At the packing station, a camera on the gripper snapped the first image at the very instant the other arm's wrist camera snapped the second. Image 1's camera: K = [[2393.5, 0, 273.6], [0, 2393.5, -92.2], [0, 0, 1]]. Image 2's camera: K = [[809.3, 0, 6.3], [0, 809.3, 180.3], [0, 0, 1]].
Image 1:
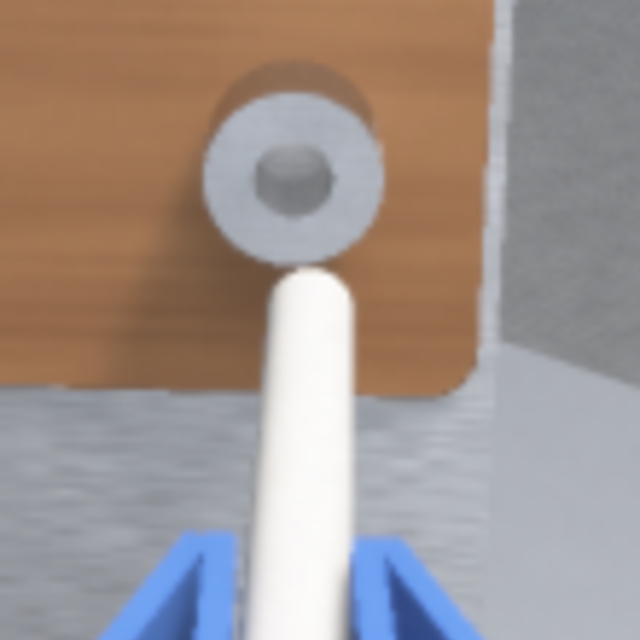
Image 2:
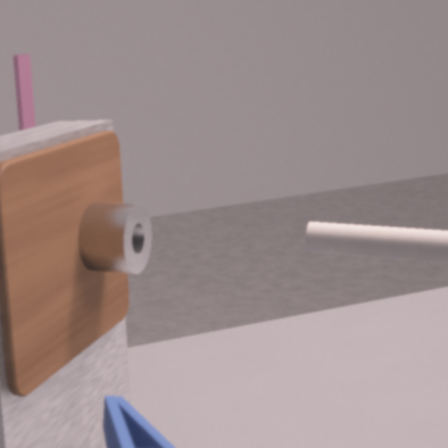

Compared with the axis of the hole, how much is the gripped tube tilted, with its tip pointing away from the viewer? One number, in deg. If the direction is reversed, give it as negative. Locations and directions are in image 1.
-1.2
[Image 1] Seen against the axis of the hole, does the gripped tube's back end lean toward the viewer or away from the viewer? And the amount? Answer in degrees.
1.2 deg away
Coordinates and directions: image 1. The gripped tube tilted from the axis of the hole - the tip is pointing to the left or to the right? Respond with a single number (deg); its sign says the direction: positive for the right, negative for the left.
1.6
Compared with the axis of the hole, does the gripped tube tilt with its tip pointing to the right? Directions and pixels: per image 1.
yes
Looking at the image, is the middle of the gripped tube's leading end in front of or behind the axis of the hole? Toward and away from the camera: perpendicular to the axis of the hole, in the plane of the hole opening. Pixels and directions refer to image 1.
in front
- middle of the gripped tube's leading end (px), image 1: [310, 309]
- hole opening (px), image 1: [293, 179]
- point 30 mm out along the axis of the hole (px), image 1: [294, 290]
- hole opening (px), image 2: [138, 238]
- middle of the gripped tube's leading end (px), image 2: [309, 236]
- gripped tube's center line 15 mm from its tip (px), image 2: [383, 242]
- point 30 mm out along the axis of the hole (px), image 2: [261, 245]
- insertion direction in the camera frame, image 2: [-0.85, -0.01, 0.53]
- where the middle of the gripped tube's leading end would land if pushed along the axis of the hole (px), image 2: [139, 228]
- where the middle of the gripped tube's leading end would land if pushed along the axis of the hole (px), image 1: [306, 157]
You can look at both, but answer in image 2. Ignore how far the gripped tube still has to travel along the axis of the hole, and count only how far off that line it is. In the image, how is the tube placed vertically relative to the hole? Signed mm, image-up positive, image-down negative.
+2.5 mm
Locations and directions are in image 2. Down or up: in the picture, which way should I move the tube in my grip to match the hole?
down
